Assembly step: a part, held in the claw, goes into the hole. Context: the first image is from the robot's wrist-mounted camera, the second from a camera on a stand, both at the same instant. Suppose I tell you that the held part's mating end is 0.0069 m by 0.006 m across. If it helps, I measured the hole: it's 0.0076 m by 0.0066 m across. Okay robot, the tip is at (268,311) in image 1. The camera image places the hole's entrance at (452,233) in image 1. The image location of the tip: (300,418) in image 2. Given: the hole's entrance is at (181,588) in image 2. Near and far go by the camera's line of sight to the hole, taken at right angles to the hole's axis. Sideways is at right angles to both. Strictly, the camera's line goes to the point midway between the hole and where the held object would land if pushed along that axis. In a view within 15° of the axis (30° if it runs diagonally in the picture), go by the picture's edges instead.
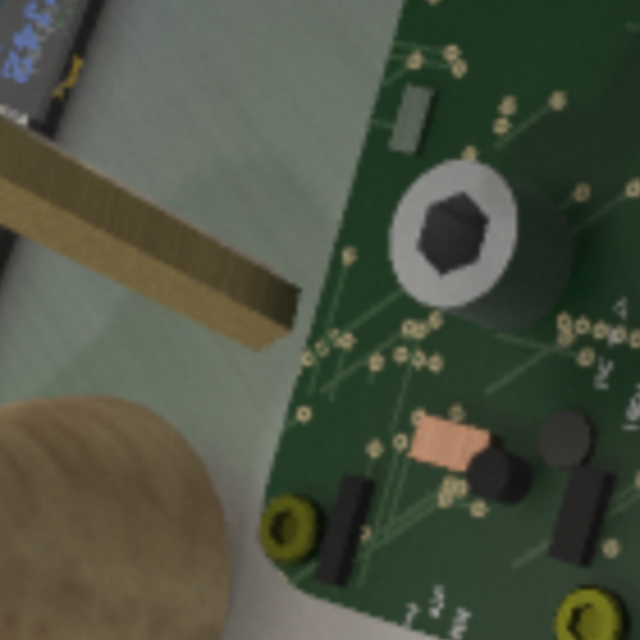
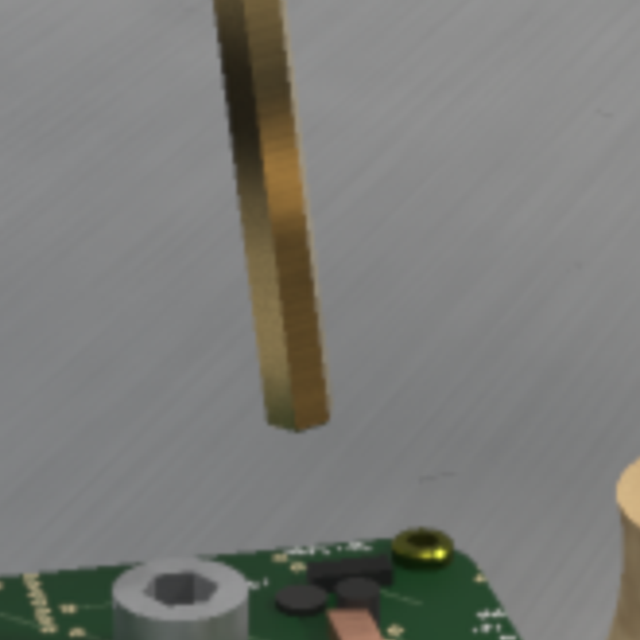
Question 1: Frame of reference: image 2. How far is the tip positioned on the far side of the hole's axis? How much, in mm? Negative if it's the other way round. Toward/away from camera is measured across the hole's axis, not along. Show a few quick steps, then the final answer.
Image 2: tip at (300,418), hole at (181,588)
Image 1: tip at (268,311), hole at (452,233)
Let g be the gap along the axis, d the offset away from image 2's camera, and s the offset to the right in image 2
s ≈ 11.4 mm
In image 2 it looks 15.8 mm out along the axis: 0.89 g + 0.46 d - 0.01 s = 15.8
In image 1 it looks 10.3 mm out along the axis: 0.61 g - 0.79 d + 0.03 s = 10.3
Solving: g = 17.4 mm, d = 0.9 mm
Answer: 0.9
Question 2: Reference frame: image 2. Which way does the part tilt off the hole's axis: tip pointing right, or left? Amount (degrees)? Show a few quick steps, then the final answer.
Tip at (300,418)
30 mm back along its center line: (264,120)
If it were straight, that would be at (301,116)
The difference has a component of 37.5 px left
At about 11.11 px/mm, that's 37.5 / 11.11 = 3.4 mm
Its back end leans asin(3.4 / 30) = 7° that way, so its tip points right
Answer: Right, 7°
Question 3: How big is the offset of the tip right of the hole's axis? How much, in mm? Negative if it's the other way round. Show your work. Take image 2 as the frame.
Tip at (300,418), hole at (181,588)
Gap along the axis ≈ 17.5 mm
Pushed straight in, it lands at (300,583)
Its miss has a component of 119.3 px right
Scale that way ≈ 10.42 px/mm
Offset = 119.3 / 10.42 = 11.4 mm
Answer: 11.4
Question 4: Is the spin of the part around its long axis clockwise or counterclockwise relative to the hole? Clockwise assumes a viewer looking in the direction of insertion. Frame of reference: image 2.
Counterclockwise
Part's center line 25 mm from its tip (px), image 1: (32,184)
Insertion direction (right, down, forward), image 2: [-0.05, 0.89, 0.46]
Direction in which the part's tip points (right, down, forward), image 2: [0.06, 0.87, 0.49]
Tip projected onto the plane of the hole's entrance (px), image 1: (403,357)
